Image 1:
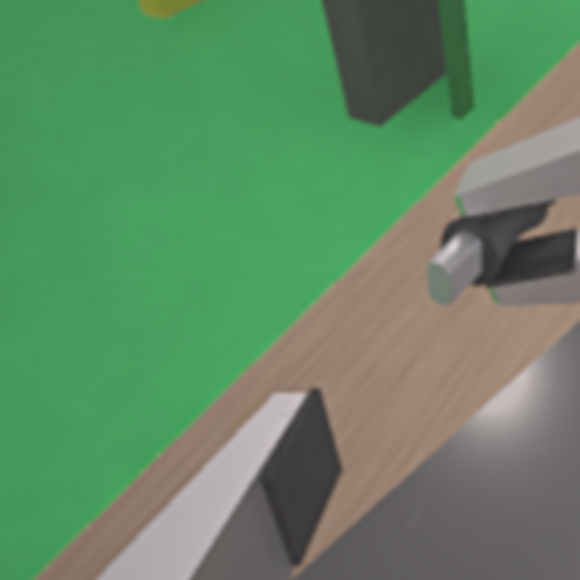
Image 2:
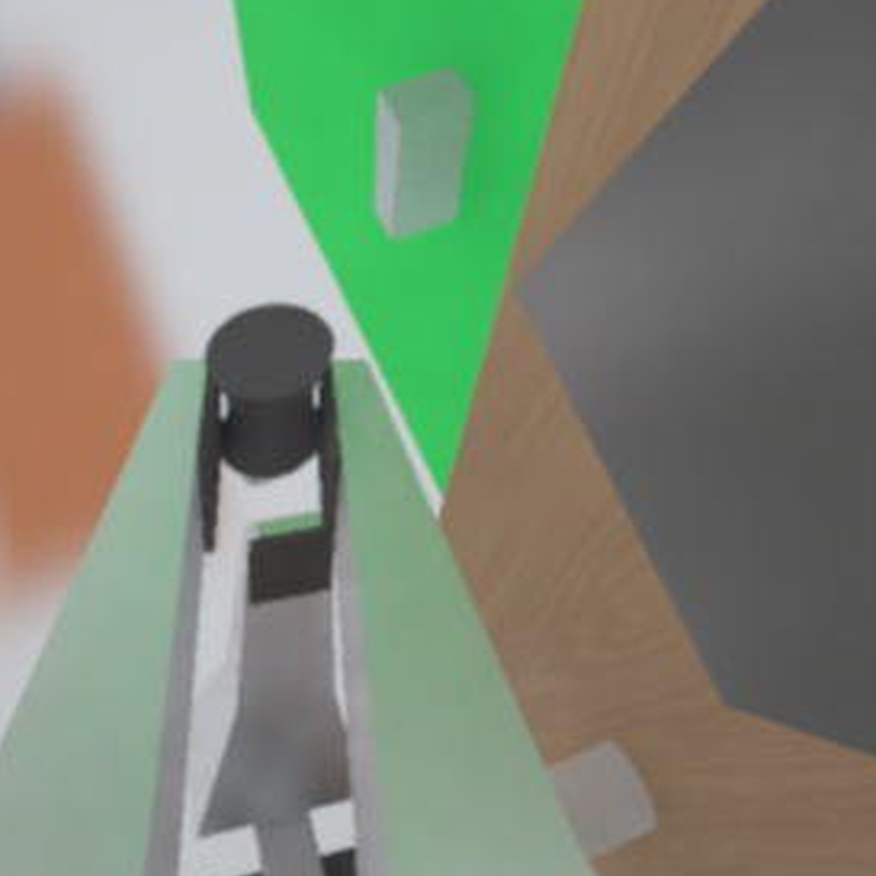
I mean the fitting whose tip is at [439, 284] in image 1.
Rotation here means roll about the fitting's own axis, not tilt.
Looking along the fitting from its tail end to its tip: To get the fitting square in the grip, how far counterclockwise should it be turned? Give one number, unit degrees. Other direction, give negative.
-20
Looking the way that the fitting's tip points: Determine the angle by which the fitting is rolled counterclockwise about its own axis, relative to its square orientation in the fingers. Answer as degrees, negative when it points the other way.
20
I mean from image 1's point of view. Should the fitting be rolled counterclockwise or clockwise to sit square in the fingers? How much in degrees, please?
20° counterclockwise
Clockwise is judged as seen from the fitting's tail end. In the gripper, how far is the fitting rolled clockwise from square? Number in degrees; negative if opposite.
-20
